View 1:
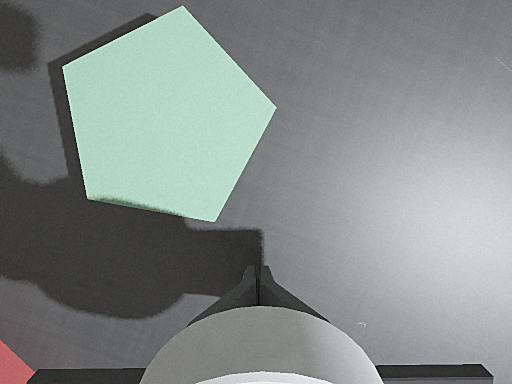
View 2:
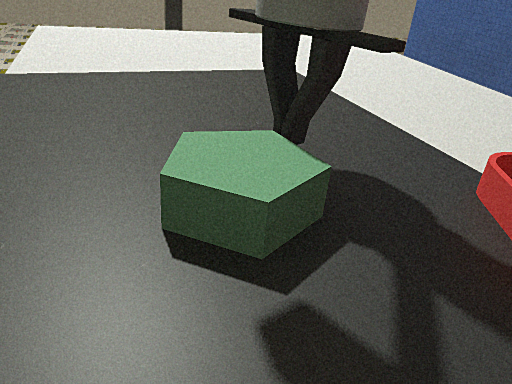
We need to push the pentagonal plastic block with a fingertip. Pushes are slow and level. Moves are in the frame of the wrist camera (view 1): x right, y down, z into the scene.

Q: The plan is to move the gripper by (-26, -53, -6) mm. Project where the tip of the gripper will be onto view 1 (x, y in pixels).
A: (202, 178)

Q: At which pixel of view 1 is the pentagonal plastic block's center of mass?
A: (173, 125)

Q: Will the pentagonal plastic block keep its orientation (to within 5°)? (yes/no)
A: yes

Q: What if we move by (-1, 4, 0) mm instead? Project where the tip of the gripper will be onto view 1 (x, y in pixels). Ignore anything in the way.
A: (256, 294)

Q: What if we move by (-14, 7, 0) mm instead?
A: (230, 301)

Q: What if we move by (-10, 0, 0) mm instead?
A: (238, 287)

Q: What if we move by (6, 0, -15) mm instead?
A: (271, 296)

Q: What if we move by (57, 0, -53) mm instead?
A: (425, 330)
